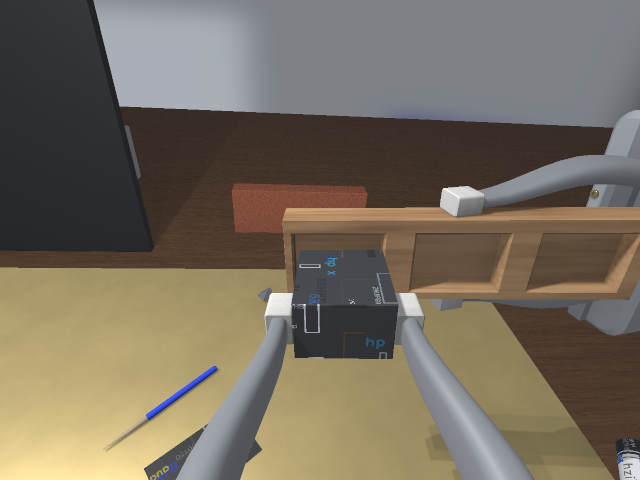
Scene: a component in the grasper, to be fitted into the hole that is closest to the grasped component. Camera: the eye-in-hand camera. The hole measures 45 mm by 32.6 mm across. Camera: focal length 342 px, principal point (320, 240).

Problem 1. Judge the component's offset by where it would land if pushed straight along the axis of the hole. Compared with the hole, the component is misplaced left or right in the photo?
Right

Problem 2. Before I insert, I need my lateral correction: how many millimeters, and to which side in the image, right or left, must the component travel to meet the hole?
1 mm, left

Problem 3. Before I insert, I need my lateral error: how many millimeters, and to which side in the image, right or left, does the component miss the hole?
1 mm, right
